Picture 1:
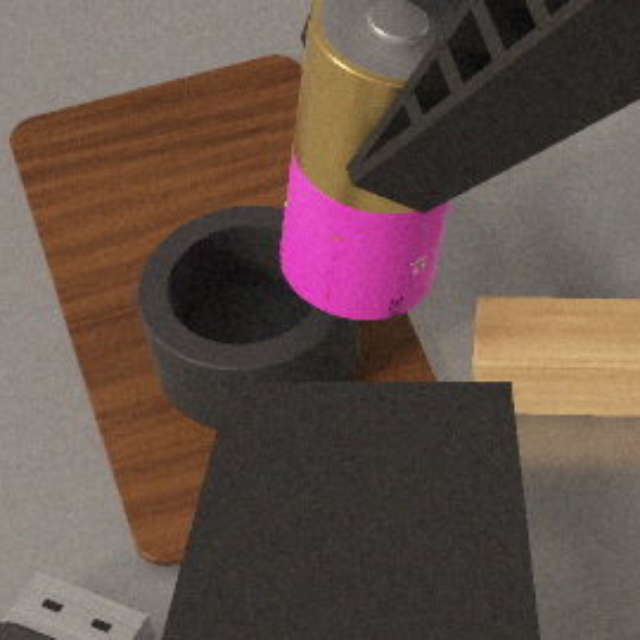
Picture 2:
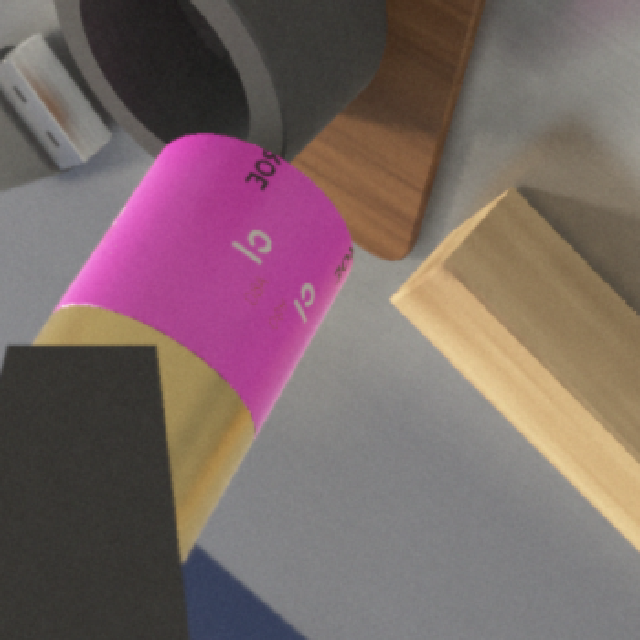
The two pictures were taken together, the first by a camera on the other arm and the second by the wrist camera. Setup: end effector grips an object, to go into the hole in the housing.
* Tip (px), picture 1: (356,264)
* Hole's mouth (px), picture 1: (244,284)
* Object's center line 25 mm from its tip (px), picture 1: (375,152)
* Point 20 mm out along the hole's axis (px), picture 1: (228,202)
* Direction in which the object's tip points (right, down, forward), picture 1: [-0.19, 0.55, 0.81]
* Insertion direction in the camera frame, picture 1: [0.01, 0.51, 0.86]
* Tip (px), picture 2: (252,217)
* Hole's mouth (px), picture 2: (162,68)
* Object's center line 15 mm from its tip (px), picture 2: (191,316)
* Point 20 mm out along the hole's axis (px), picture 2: (45,175)
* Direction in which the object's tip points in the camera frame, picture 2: [0.49, -0.82, 0.30]
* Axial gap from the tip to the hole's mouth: 0.55 cm
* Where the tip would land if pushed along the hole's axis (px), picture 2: (282,188)
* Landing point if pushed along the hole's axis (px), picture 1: (359,285)

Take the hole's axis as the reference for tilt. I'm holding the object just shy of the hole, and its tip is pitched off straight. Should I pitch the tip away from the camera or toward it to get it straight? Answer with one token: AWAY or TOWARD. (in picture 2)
TOWARD

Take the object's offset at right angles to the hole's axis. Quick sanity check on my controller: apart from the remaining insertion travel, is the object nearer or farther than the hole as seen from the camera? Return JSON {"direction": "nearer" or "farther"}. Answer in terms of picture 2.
{"direction": "nearer"}

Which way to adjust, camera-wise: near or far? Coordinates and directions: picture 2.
Far.

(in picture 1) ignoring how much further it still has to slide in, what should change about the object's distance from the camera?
make it farther

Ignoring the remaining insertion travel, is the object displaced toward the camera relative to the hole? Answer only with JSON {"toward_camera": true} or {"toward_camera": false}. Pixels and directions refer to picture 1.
{"toward_camera": true}
